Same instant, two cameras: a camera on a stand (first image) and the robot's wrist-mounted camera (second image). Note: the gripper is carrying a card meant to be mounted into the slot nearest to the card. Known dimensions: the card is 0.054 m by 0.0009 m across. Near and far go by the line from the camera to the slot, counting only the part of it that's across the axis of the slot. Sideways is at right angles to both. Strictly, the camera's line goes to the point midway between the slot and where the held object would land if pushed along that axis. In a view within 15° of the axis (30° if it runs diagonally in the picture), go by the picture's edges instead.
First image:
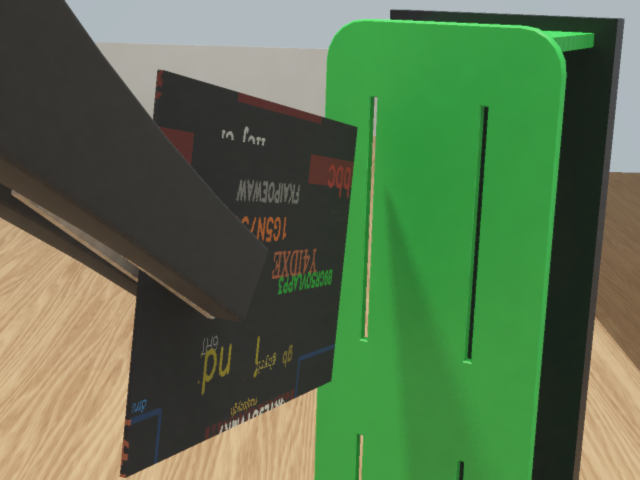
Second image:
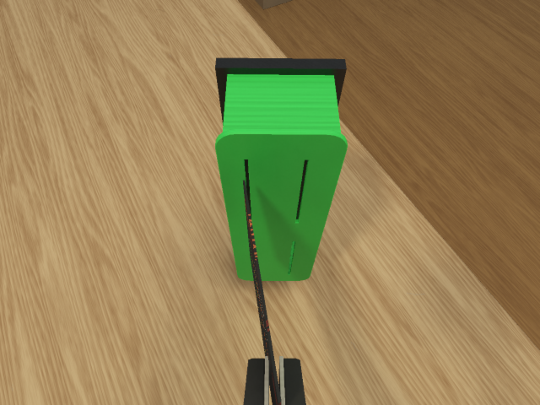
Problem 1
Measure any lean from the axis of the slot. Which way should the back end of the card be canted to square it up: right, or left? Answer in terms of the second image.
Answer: It should be canted left.
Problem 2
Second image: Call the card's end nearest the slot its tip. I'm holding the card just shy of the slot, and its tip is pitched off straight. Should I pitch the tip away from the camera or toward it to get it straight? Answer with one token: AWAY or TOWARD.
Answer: TOWARD
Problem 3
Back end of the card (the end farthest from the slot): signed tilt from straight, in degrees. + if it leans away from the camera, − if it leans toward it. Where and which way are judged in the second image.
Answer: -12°
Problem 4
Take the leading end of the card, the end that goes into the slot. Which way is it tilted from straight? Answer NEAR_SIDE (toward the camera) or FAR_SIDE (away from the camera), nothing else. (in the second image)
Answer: FAR_SIDE
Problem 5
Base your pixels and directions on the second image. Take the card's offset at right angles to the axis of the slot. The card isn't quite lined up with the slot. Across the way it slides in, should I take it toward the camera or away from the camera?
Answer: toward
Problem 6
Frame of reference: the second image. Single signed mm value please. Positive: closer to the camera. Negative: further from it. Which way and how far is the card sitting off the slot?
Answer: -4.9
